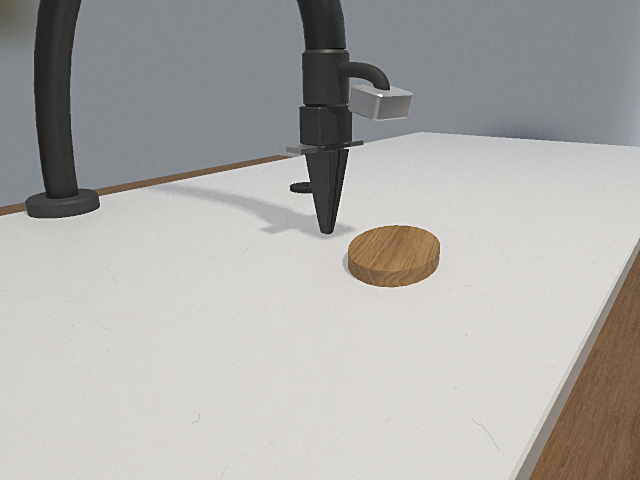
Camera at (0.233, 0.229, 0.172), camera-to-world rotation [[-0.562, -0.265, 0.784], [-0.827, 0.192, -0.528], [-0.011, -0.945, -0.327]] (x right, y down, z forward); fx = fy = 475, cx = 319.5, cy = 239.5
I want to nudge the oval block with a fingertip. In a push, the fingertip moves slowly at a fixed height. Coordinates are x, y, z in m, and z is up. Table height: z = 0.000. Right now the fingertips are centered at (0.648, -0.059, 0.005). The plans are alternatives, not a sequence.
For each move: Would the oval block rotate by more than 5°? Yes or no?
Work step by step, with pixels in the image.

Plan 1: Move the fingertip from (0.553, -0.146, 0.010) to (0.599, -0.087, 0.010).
Center of mass: (394, 252)
Path: (445, 235) to (374, 235)
Looking along the push, its line passes 0.044 m right of the center of mass.
Pushing on the right turns it counterclockwise.
Answer: Yes

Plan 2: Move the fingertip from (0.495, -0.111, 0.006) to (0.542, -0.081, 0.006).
Center of mass: (394, 252)
Path: (467, 263) to (407, 255)
The line of the push goes through the center of mass.
That leaves almost no lever to turn it.
Answer: No

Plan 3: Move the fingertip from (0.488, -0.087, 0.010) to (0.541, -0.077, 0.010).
Center of mass: (394, 252)
Path: (456, 267) to (405, 252)
Looking along the push, its line passes 0.001 m right of the center of mass.
That leaves almost no lever to turn it.
Answer: No
